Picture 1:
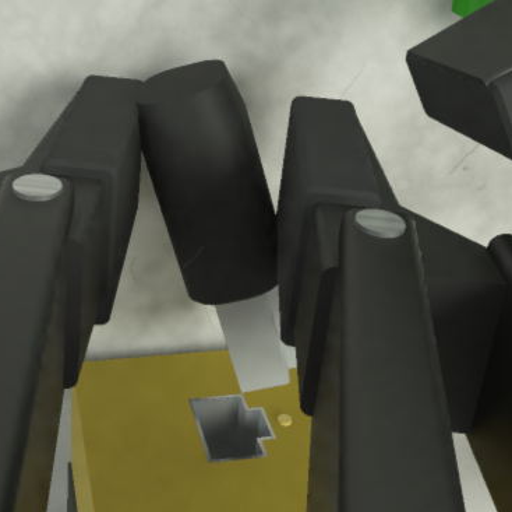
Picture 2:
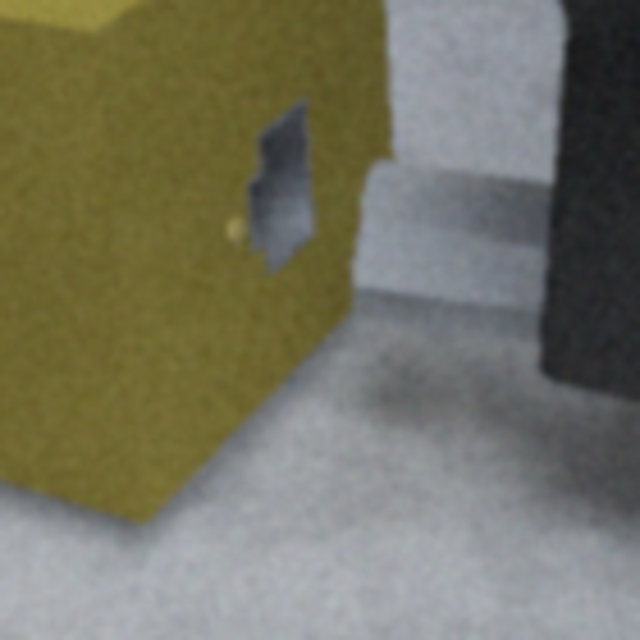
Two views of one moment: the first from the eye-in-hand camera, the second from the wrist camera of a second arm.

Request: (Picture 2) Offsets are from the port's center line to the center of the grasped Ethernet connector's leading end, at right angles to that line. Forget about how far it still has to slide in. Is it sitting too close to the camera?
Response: Yes
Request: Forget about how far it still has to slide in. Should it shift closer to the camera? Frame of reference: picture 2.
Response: No
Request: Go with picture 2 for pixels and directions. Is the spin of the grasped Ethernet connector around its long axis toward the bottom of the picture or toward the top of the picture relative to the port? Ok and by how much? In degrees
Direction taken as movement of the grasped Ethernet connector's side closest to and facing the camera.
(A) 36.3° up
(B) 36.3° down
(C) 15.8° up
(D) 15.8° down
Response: C
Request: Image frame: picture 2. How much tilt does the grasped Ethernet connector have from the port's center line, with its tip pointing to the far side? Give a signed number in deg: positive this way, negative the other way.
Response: -18.7
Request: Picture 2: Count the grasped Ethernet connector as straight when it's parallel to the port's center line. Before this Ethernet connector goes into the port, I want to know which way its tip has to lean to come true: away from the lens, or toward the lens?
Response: Away from the lens
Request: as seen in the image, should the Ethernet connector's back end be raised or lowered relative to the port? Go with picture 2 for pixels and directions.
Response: it should be lowered.
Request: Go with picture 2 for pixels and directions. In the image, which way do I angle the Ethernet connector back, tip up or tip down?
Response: Tip up
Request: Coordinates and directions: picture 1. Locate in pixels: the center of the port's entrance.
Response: (226, 426)
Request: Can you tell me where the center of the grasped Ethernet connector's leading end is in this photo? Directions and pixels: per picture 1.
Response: (265, 363)
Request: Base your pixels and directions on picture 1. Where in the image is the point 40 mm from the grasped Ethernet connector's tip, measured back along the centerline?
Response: (187, 101)
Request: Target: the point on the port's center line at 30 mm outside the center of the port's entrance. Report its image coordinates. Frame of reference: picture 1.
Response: (242, 241)
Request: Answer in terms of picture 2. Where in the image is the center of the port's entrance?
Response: (286, 186)
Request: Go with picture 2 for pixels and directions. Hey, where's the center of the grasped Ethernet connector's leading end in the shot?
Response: (364, 237)
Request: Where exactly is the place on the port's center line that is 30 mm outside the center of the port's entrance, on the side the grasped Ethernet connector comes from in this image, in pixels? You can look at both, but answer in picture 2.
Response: (619, 253)
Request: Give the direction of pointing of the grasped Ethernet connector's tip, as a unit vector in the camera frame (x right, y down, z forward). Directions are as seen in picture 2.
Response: [-0.98, -0.11, 0.17]
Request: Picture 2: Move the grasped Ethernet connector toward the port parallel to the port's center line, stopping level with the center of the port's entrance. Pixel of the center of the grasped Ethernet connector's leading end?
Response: (257, 215)
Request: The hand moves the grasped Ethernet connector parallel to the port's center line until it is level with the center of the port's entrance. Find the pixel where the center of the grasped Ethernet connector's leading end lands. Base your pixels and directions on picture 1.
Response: (259, 422)
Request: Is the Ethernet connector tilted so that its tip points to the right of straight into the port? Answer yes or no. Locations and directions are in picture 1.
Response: yes
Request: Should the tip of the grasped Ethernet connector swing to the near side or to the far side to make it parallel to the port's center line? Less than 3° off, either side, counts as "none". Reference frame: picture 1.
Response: none
